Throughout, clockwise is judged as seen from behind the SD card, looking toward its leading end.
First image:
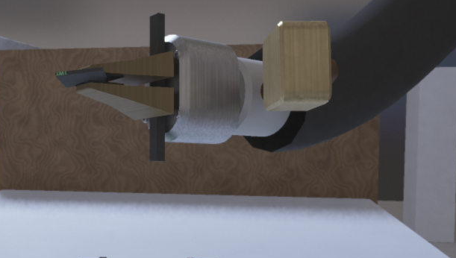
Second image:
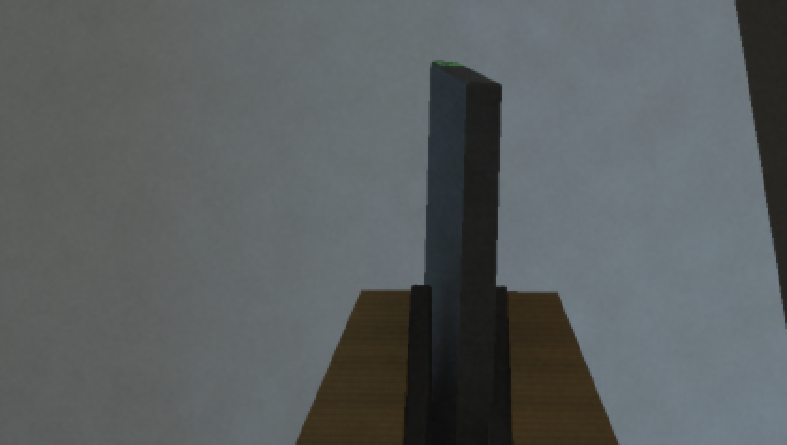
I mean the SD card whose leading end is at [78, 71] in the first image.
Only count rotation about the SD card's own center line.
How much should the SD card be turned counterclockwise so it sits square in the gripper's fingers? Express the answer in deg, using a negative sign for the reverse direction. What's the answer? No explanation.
6.4
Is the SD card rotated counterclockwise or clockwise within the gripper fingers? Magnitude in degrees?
6.4 degrees clockwise
